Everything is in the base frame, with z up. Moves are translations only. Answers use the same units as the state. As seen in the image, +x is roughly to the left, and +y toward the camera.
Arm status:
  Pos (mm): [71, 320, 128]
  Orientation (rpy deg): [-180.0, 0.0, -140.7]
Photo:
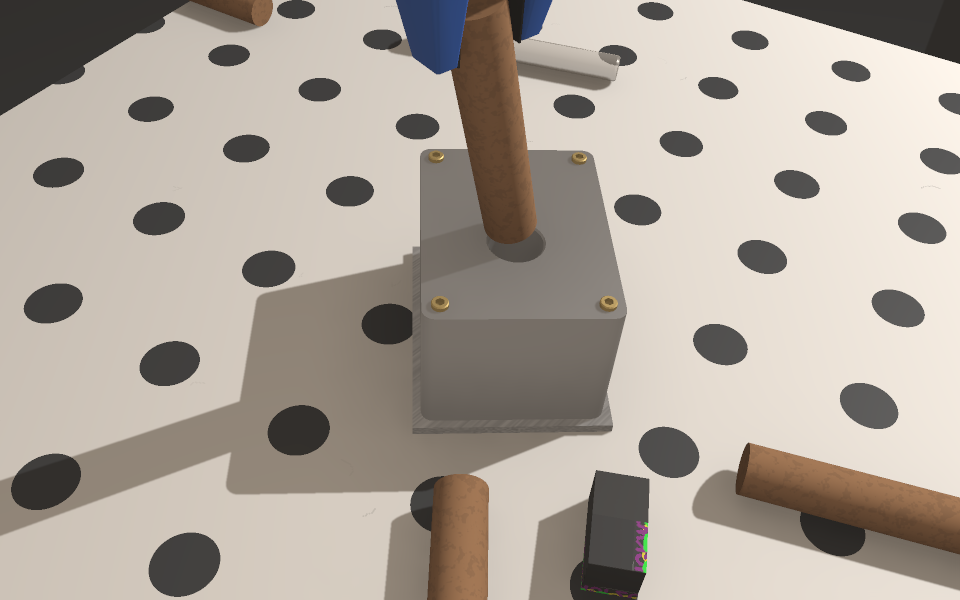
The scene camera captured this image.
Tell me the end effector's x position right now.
71 mm
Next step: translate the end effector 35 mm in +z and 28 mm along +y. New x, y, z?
[71, 348, 163]
